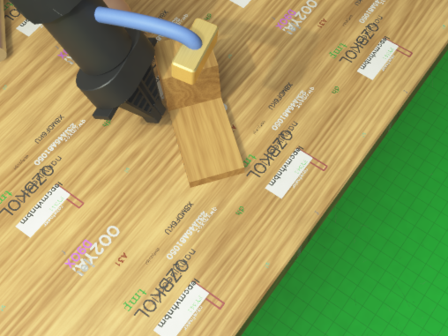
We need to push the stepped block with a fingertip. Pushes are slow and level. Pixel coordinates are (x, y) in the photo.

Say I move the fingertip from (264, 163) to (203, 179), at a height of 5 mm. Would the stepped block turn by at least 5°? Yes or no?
Yes
